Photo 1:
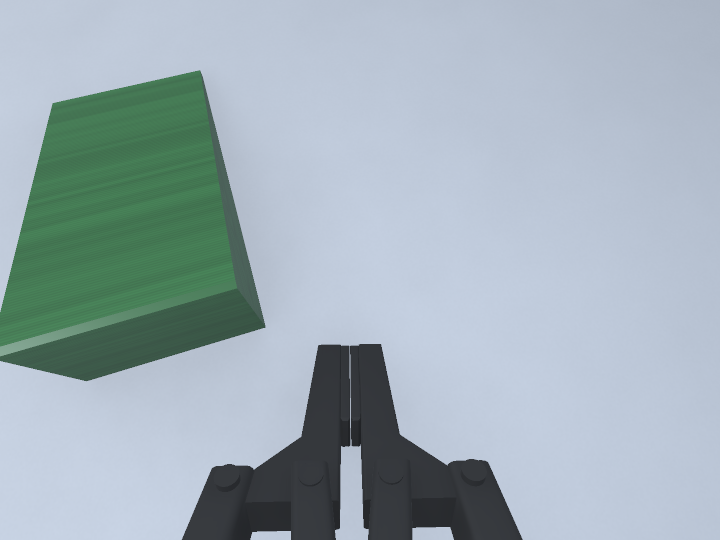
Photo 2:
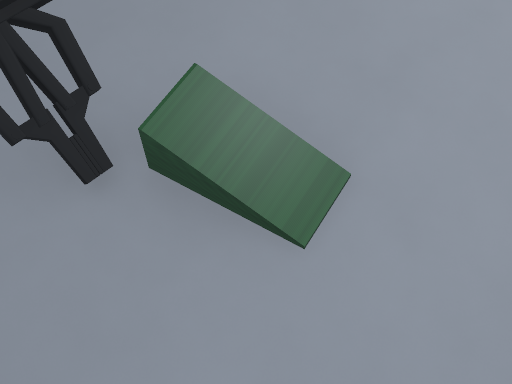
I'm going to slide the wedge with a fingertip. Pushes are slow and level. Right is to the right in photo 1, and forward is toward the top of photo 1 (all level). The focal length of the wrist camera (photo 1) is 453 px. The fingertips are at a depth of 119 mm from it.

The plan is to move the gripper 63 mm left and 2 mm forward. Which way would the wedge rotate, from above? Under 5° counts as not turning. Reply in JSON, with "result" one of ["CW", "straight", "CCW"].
{"result": "CW"}
